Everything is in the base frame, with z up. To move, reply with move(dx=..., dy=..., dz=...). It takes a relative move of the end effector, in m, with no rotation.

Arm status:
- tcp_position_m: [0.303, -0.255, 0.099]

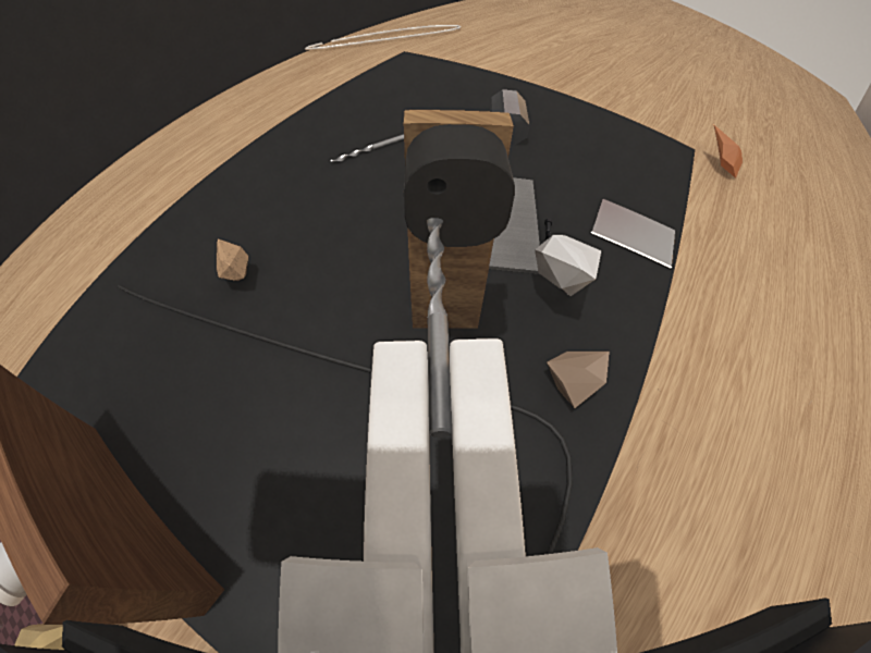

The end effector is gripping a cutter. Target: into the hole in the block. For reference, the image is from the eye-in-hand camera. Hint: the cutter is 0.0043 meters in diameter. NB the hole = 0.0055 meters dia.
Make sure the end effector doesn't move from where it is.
move(dx=0.000, dy=0.000, dz=0.000)
